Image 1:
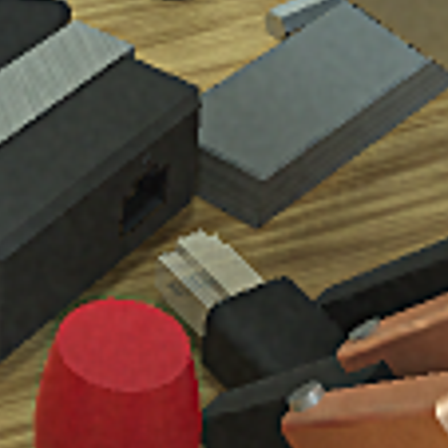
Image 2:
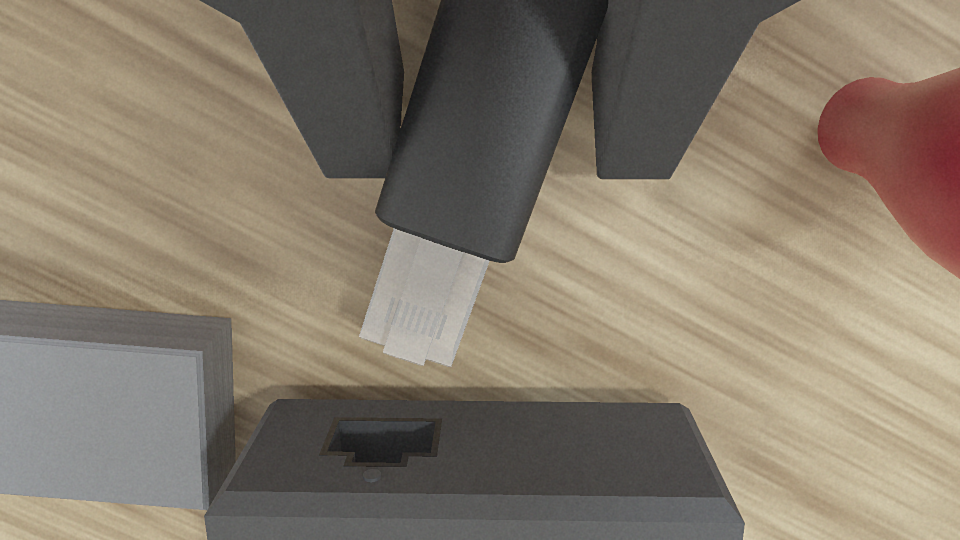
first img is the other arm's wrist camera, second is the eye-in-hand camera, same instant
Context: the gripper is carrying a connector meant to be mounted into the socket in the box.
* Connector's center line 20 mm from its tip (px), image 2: (459,192)
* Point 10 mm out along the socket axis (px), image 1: (195,227)

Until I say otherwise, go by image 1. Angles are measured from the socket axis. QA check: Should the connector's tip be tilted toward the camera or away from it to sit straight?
The tip should be tilted 12° toward the camera.

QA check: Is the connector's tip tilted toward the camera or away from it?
The tip is tilted 12° away from the camera.
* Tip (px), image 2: (407,343)
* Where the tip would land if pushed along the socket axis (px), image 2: (410,416)
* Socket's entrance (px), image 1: (144,201)
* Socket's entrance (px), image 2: (383,436)
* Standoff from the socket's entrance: 10 mm
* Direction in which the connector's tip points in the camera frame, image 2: [-0.33, 0.91, 0.26]
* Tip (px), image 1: (184,260)
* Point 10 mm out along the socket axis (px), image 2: (379,361)
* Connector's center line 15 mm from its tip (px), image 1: (243,318)

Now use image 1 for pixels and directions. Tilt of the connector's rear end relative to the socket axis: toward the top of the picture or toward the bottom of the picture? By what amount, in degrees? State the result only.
15 deg down
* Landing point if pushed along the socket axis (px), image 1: (132,233)

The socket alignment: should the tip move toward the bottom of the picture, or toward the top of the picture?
Up

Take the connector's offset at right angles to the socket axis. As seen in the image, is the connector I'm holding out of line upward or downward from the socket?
downward
